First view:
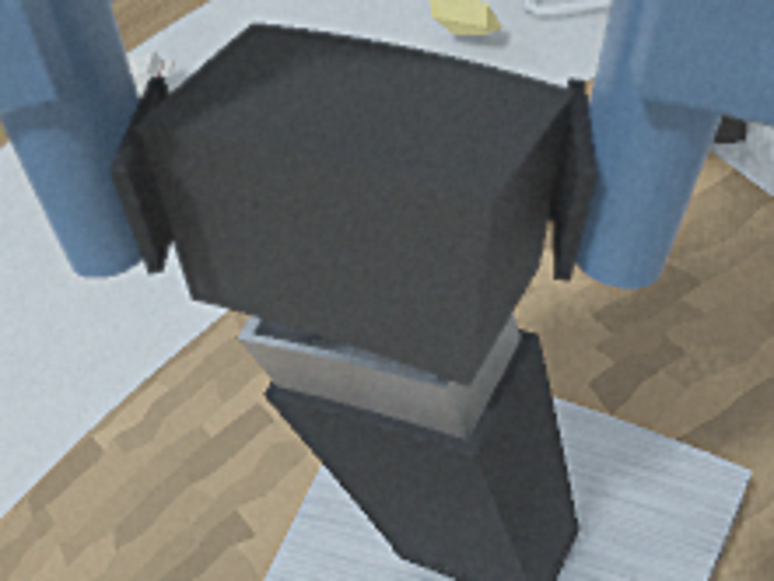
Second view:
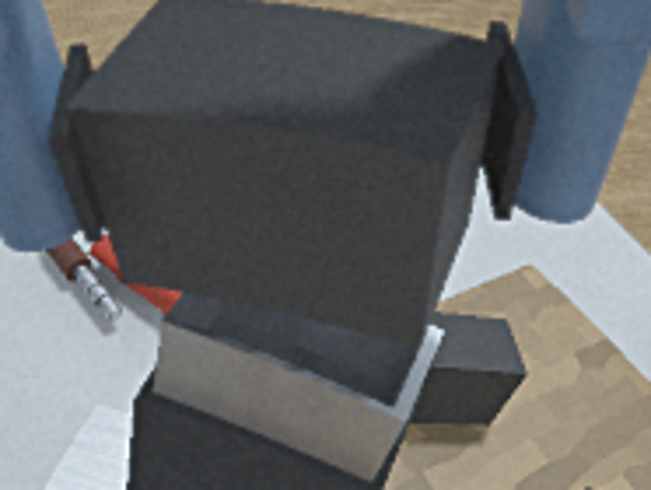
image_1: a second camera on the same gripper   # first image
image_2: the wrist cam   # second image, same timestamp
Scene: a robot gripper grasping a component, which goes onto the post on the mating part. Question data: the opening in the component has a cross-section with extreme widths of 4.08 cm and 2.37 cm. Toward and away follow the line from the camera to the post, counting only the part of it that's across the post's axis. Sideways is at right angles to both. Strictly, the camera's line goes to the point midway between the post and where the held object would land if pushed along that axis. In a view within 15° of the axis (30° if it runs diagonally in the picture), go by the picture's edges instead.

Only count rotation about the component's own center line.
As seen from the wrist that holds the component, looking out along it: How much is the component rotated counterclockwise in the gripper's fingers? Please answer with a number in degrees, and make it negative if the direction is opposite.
-22
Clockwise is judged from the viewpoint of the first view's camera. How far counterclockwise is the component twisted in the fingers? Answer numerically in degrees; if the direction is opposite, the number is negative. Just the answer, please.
-22
